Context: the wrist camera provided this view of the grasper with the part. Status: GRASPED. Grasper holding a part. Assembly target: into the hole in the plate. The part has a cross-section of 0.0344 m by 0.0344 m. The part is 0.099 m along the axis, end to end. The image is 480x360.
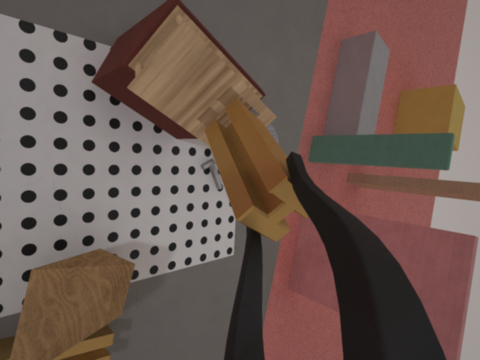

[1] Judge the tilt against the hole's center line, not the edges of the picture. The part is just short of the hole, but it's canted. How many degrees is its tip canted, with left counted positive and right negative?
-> +2°
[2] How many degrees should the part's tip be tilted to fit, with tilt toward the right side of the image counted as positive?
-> 2°
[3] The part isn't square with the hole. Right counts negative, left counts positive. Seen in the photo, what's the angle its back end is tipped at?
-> -2°
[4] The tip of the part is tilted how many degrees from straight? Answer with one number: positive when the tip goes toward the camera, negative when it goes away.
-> -5°
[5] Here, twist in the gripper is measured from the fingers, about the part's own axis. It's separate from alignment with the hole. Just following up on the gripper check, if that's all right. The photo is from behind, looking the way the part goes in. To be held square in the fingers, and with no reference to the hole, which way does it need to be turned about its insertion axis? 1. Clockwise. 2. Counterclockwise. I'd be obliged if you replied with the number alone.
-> 2
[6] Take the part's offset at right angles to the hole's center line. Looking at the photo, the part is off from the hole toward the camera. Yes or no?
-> No
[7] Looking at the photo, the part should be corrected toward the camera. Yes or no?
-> Yes
